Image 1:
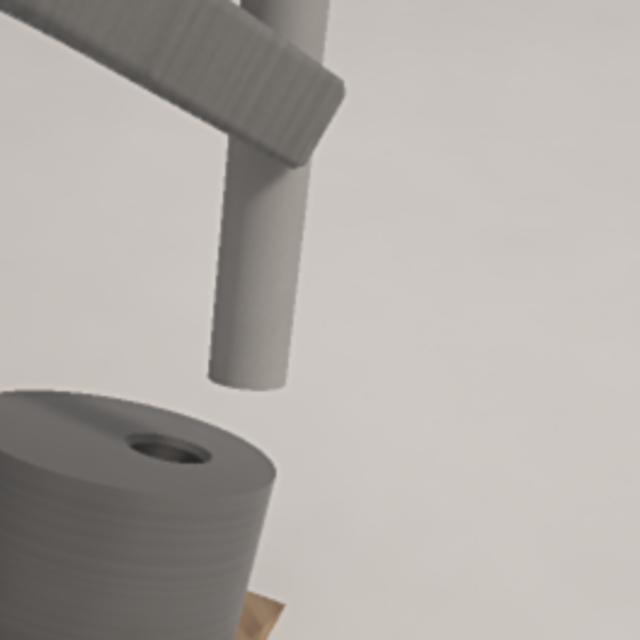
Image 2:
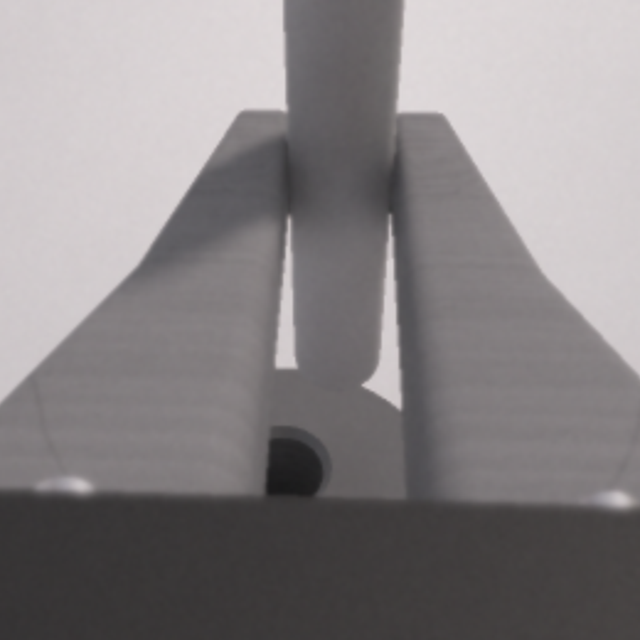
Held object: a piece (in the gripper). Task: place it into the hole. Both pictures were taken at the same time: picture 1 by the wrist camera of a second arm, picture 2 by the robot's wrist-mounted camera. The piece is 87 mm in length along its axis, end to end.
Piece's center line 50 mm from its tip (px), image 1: x=281, y=32
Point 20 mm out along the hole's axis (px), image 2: x=271, y=386
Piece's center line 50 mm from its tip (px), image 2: x=341, y=126
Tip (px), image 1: x=246, y=380
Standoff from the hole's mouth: 15.9 mm
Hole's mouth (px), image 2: x=279, y=468
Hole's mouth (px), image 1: x=168, y=448

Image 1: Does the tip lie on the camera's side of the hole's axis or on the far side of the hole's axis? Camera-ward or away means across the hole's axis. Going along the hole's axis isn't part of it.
Camera's side

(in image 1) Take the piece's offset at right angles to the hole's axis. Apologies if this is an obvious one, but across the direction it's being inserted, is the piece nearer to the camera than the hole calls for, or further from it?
nearer

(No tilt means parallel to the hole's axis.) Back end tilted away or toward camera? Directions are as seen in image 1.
toward

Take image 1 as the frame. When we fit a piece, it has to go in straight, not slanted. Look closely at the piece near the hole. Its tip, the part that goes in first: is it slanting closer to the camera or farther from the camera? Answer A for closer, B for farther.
B
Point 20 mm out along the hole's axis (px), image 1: x=193, y=332

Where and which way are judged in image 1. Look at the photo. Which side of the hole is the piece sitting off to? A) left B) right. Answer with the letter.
B

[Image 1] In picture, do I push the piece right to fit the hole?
No
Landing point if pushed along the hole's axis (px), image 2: x=340, y=418

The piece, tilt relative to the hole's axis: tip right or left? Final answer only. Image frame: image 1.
Right

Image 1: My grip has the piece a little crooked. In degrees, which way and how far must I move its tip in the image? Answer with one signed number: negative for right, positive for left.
7°
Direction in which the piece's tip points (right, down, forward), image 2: [0.03, 0.60, 0.80]
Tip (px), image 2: x=337, y=353
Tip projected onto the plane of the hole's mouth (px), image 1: x=224, y=474

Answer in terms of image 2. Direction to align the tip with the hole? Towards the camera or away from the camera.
Towards
